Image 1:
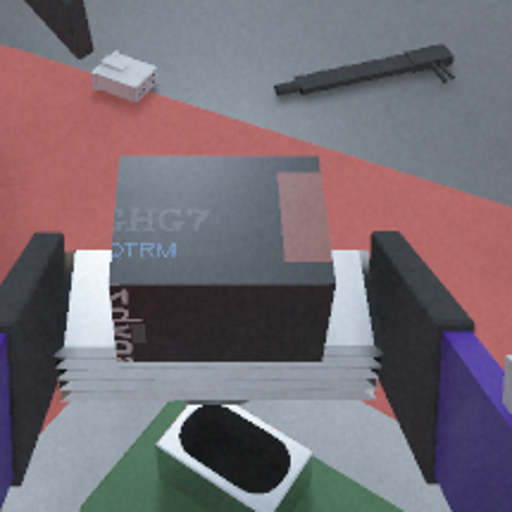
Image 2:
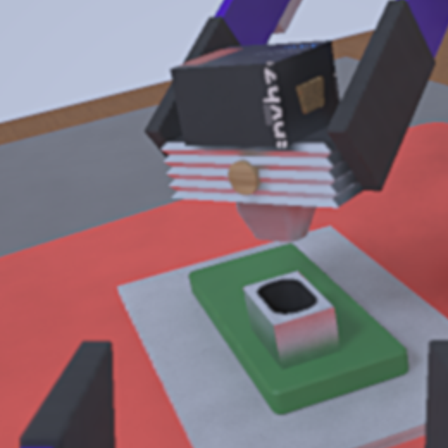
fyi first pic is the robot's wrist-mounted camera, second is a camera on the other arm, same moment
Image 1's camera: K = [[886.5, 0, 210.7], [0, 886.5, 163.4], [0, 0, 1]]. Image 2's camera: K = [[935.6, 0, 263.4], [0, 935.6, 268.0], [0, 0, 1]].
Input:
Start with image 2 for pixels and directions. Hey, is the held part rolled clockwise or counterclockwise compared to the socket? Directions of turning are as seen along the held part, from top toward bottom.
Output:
Counterclockwise
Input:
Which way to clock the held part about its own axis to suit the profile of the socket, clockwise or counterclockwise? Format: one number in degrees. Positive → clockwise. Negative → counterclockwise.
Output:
+36
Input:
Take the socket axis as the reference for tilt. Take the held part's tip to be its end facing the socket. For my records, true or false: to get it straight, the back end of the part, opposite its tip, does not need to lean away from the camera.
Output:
True
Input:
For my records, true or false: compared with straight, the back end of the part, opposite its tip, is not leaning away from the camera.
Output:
False
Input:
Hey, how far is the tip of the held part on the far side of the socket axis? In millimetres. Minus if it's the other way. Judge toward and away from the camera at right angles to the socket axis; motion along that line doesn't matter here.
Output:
-3.4
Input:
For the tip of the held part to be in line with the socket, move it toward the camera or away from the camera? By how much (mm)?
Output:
Away, 3.4 mm
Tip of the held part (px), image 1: [216, 385]
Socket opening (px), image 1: [234, 447]
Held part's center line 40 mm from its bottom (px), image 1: [219, 248]
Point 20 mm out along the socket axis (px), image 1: [234, 391]
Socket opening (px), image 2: [286, 295]
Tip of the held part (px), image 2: [281, 235]
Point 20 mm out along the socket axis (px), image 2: [274, 228]
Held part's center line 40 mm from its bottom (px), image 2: [255, 85]
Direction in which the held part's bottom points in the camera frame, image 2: [0.17, 0.92, 0.36]
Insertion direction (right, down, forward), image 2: [0.17, 0.90, 0.40]
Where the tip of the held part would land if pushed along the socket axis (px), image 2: [292, 300]
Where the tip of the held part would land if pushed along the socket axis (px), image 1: [217, 439]
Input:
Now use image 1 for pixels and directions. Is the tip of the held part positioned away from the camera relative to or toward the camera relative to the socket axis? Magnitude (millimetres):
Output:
Away, 1.8 mm
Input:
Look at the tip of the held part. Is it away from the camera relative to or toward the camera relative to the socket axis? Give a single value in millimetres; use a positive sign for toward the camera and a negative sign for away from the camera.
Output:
-1.8
